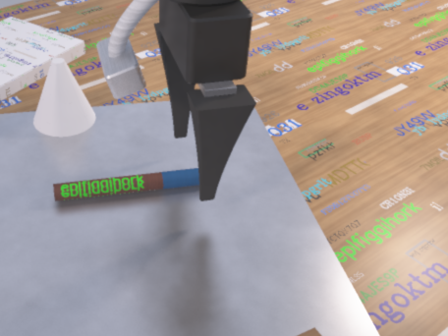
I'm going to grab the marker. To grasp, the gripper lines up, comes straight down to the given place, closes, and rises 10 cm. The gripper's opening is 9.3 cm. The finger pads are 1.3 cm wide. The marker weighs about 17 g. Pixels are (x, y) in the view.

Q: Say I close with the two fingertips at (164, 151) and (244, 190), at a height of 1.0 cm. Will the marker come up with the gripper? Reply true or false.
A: false
